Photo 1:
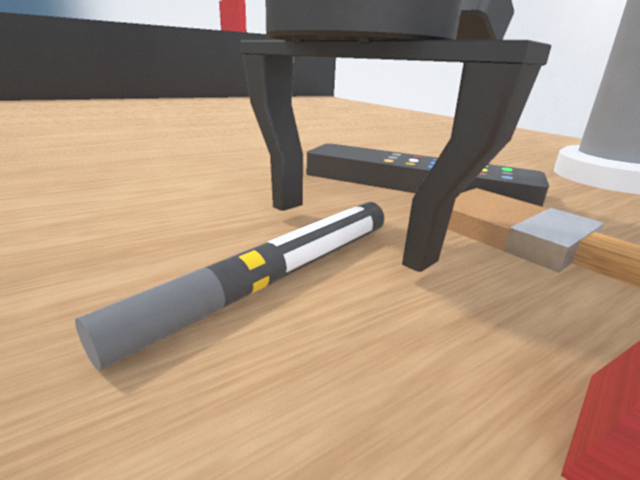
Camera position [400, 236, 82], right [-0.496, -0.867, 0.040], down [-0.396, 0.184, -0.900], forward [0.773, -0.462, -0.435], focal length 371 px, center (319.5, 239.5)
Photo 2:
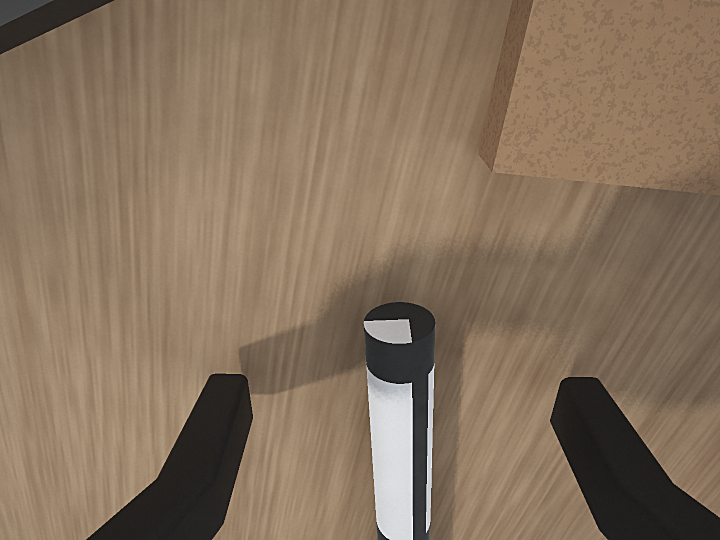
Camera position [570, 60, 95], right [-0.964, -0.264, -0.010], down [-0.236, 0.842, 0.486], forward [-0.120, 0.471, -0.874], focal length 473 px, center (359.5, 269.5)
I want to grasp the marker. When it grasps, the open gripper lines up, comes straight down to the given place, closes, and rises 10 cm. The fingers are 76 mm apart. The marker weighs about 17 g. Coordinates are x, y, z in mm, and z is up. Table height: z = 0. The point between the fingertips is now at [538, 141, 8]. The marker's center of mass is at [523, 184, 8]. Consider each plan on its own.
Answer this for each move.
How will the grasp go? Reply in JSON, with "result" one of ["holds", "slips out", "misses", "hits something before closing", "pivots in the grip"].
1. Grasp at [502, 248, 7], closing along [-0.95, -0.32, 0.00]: {"result": "holds"}
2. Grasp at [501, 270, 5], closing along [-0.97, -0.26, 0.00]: {"result": "misses"}
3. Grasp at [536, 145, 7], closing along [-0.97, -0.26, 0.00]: {"result": "holds"}
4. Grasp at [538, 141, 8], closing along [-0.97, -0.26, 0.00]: {"result": "holds"}
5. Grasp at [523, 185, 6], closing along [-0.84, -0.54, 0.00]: {"result": "slips out"}
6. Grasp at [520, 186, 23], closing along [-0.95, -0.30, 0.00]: {"result": "misses"}
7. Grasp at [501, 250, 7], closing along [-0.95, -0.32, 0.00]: {"result": "holds"}
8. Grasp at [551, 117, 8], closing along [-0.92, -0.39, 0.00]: {"result": "holds"}
